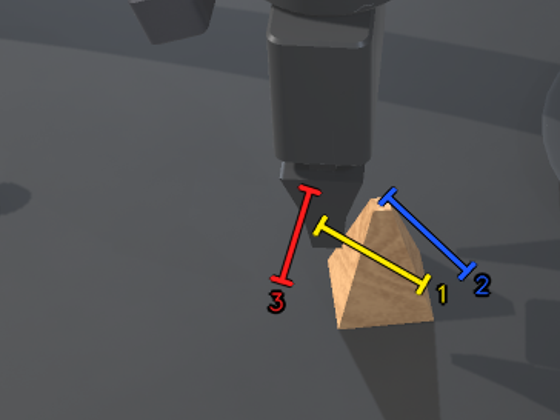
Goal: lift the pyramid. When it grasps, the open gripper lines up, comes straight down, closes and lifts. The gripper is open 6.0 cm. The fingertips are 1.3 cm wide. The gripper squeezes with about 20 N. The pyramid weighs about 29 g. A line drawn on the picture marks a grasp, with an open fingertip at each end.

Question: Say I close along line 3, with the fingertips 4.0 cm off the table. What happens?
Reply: The fingers miss it, and close on air.
